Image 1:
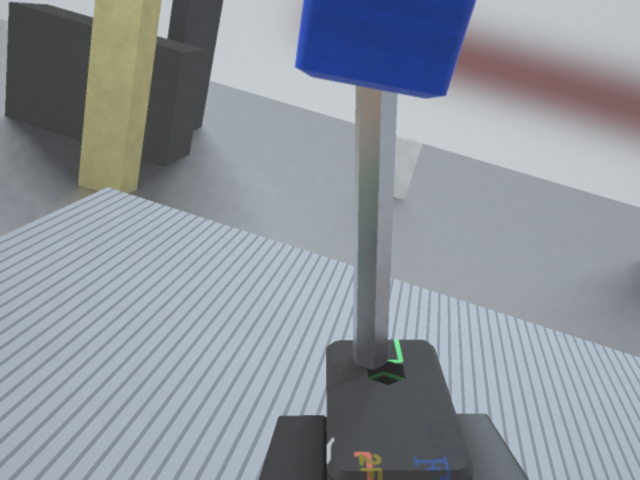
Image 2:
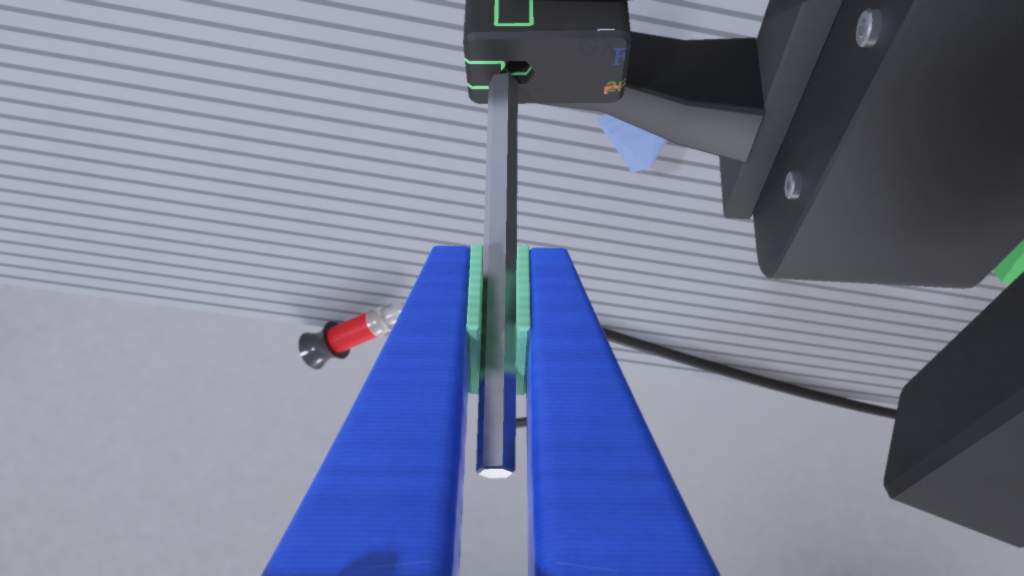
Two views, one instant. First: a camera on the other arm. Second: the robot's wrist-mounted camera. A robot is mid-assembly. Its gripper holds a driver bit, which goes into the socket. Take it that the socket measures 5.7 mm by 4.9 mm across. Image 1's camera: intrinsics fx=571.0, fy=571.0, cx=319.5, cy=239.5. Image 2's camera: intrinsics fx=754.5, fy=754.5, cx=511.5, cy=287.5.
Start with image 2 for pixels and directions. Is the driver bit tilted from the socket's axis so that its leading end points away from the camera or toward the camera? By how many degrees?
0 degrees
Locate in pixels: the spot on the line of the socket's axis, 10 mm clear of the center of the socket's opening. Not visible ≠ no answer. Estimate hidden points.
(517, 119)
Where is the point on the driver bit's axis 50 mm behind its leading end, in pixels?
(497, 359)
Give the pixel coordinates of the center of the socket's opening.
(517, 72)
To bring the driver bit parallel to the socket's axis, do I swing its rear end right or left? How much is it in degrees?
0 degrees
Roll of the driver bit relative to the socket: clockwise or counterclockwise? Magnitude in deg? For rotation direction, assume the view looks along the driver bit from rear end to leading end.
counterclockwise, 8 degrees
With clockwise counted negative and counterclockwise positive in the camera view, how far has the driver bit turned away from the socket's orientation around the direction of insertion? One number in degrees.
+8°
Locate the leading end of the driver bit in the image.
(503, 82)
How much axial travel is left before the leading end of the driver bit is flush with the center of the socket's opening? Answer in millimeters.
0.1 mm
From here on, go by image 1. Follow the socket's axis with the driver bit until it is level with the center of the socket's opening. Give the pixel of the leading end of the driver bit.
(369, 361)
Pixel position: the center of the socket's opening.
(386, 371)
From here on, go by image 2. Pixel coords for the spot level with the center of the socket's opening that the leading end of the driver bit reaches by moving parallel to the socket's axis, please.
(503, 81)
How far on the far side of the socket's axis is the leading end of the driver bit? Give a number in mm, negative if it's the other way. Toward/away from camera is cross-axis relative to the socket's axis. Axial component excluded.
2.0
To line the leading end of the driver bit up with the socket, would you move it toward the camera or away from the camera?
toward
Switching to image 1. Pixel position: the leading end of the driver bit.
(369, 360)
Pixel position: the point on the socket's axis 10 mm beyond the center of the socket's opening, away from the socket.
(388, 305)
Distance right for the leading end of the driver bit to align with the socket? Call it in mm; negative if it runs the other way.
2.2
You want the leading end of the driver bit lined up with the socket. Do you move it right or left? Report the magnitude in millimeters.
right, 2.2 mm
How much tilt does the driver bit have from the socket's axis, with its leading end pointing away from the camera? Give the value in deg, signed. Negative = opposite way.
0
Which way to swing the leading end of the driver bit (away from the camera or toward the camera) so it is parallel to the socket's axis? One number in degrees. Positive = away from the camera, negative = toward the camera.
0
